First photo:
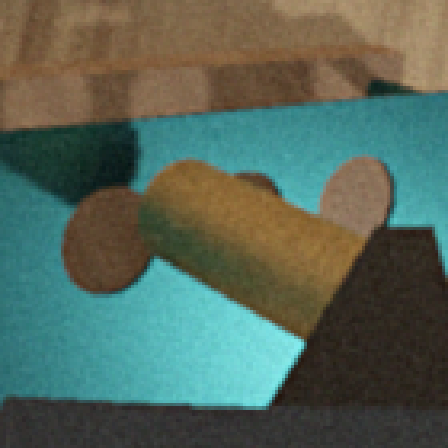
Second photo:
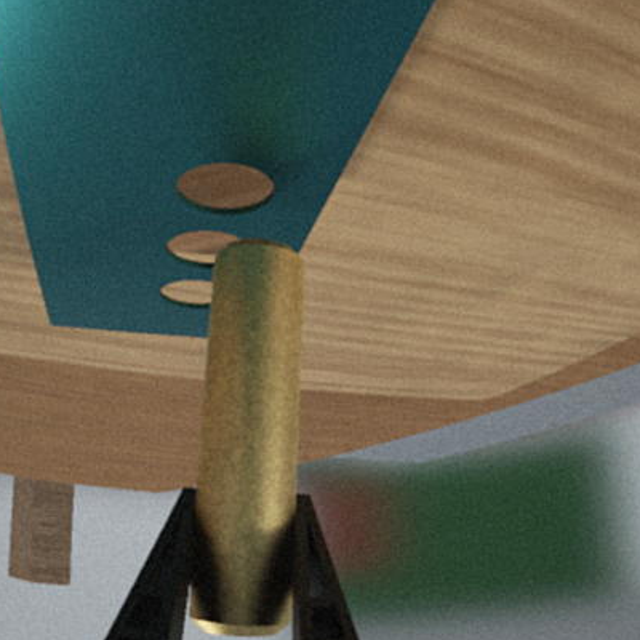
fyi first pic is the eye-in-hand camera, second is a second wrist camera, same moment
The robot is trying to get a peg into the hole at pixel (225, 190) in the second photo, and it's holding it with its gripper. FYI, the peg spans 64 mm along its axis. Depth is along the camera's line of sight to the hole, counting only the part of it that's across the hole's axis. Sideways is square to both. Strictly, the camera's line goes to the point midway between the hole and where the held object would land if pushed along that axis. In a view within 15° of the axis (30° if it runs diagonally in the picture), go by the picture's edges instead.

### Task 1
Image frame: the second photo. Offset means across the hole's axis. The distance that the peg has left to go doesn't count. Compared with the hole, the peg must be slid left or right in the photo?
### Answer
Left
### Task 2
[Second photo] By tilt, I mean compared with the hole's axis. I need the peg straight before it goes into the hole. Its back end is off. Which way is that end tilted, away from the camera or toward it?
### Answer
Away from the camera.
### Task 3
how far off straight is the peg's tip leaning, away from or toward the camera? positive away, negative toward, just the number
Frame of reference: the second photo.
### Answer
-3°
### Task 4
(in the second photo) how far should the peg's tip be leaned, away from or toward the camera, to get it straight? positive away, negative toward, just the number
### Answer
+3°
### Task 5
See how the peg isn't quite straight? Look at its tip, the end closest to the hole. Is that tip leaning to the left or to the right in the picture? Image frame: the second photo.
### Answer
Right
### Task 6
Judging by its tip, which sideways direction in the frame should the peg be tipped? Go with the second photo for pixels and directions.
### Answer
Left
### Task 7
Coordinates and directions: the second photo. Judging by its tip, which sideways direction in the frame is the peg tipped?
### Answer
Right
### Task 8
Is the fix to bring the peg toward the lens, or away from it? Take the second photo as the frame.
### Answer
Toward the lens, 6.7 mm.
